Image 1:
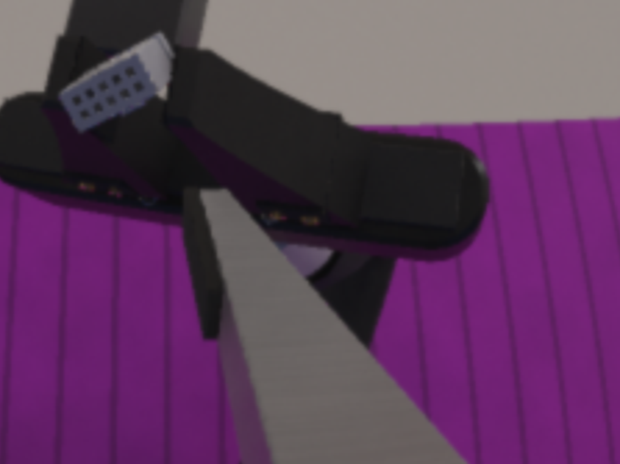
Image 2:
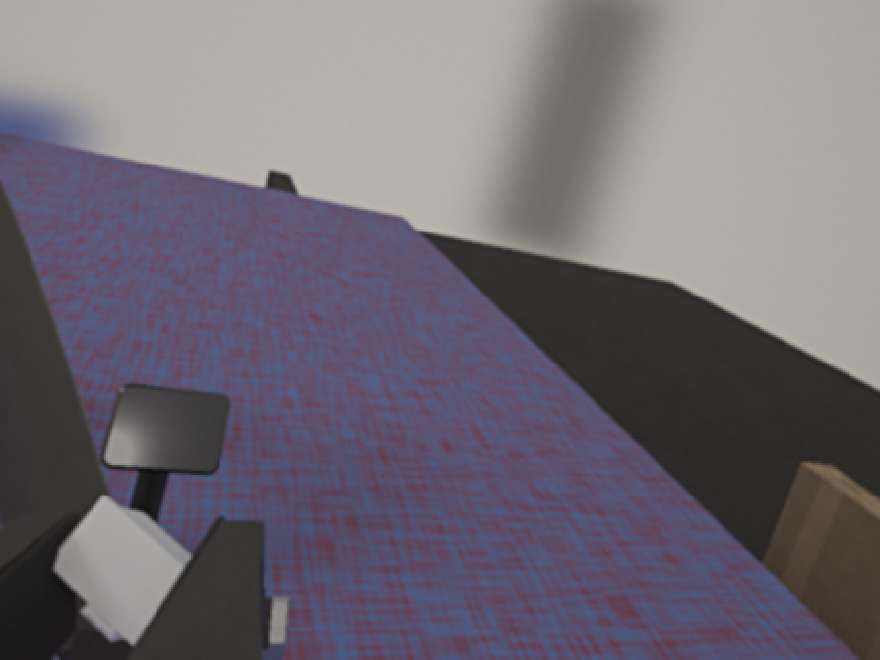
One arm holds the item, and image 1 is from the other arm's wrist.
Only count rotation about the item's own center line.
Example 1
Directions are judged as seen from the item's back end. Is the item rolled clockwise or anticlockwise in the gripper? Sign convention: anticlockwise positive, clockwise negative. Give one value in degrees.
-32
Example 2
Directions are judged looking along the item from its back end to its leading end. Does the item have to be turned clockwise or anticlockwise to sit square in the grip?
anticlockwise
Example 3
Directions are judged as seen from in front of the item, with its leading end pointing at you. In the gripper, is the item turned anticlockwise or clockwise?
anticlockwise
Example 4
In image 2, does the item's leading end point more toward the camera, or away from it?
away
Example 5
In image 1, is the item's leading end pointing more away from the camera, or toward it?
toward
